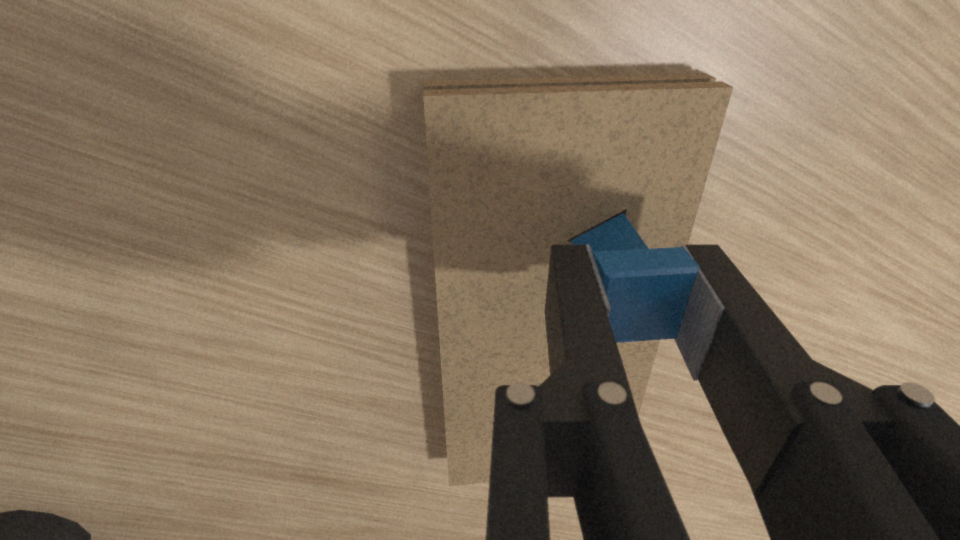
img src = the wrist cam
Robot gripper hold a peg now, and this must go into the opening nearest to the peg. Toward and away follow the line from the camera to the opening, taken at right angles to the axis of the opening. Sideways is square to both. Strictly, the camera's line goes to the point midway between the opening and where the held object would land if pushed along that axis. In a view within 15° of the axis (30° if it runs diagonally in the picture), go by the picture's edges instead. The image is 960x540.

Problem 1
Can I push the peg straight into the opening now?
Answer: Yes. It's lined up and straight, so push it straight in.
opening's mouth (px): (603, 238)
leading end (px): (603, 238)
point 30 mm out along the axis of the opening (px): (640, 301)
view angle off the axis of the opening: 37°
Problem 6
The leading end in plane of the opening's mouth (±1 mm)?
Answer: yes
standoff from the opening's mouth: 0.2 mm
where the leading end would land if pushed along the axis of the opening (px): (602, 238)
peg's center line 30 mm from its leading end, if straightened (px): (640, 302)
